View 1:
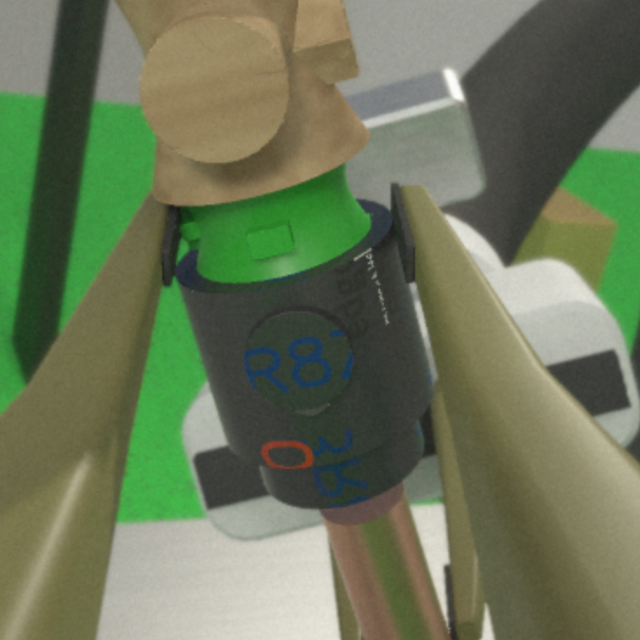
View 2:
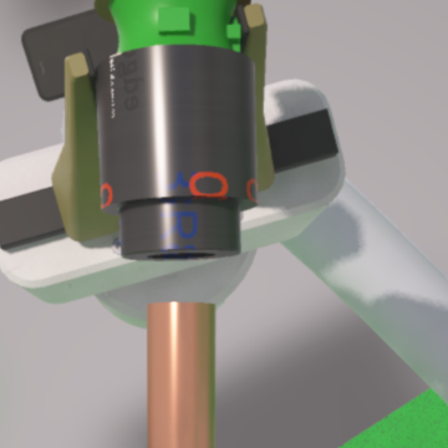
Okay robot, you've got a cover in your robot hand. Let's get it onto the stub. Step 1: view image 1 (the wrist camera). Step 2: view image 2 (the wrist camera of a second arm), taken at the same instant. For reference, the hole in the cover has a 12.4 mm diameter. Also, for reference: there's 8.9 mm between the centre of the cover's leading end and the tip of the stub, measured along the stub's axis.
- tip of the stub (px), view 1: (361, 496)
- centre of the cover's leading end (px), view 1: (344, 461)
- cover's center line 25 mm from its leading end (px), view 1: (296, 288)
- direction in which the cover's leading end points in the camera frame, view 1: [0.25, 0.92, 0.30]
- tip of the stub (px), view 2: (181, 304)
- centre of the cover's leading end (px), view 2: (181, 255)
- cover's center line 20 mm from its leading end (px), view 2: (177, 138)
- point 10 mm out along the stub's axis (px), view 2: (181, 245)
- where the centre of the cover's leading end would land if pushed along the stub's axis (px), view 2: (181, 306)
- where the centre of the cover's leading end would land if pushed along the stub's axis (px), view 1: (362, 516)

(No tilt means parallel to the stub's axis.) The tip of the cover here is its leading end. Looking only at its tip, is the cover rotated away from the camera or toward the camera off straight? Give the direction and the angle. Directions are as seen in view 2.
Away from the camera, 3°

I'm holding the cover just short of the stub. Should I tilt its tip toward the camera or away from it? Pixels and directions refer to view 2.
Toward the camera.

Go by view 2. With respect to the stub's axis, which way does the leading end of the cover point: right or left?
right

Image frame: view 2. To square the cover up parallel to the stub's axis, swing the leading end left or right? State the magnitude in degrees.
2 deg left

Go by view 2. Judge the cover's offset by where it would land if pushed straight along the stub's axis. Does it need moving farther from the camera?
No.

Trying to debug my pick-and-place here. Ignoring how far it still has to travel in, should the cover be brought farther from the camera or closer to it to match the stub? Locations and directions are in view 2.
Closer
